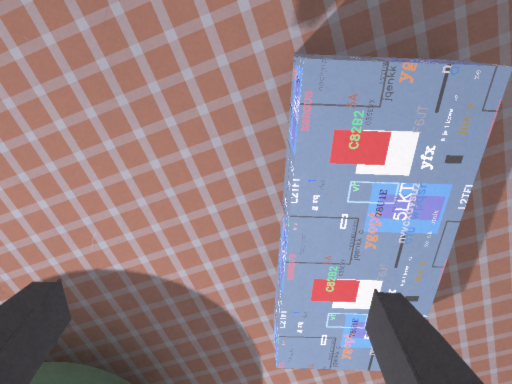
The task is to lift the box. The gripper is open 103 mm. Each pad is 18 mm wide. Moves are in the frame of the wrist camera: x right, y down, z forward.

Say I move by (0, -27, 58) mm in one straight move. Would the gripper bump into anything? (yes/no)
yes

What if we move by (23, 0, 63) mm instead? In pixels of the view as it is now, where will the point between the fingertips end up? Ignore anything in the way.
(274, 264)

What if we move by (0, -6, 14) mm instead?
(222, 276)

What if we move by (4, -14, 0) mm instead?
(229, 264)

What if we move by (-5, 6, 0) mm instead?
(203, 321)

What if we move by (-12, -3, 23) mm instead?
(194, 278)

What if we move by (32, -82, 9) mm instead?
(308, 73)

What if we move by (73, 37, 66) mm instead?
(368, 331)
